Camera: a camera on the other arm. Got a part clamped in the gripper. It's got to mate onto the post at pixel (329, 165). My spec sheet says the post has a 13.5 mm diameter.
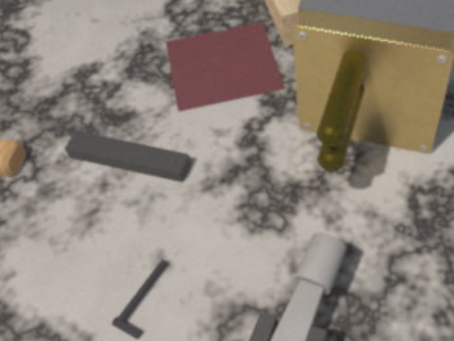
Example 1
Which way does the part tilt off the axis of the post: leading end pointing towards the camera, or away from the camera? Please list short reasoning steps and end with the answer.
If it were straight, the part would be seen about 63° from end-on
It's seen about 70° from end-on
Its back end leans 70 - 63 = 7° away from the camera, so its leading end points towards the camera
Answer: towards
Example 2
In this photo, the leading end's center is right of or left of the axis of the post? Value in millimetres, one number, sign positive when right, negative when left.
10.7
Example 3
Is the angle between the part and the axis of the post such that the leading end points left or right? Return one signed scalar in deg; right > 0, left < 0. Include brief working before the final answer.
Leading end at (329, 241)
50 mm back along its center line: (290, 337)
If it were straight, that would be at (303, 338)
The difference has a component of 12.0 px left
At about 2.21 px/mm, that's 12.0 / 2.21 = 5.4 mm
Its back end leans asin(5.4 / 50) = 6° that way, so its leading end points right
Answer: 6
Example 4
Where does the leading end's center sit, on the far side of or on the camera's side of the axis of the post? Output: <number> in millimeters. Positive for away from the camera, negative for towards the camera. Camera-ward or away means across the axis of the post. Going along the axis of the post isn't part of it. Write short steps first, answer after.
Leading end at (329, 241), post at (329, 165)
Gap along the axis ≈ 29.4 mm
Pushed straight on, it lands at (343, 193)
Its miss has a component of 22.4 px away from the camera
Scale that way ≈ 1.07 px/mm
Offset = 22.4 / 1.07 = 20.9 mm
Answer: 20.9
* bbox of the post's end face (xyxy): [319, 160, 338, 171]
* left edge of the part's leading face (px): (312, 234)
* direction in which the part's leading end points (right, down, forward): [0.36, -0.81, 0.46]
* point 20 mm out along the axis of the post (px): (319, 199)
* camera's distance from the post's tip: 28.3 cm
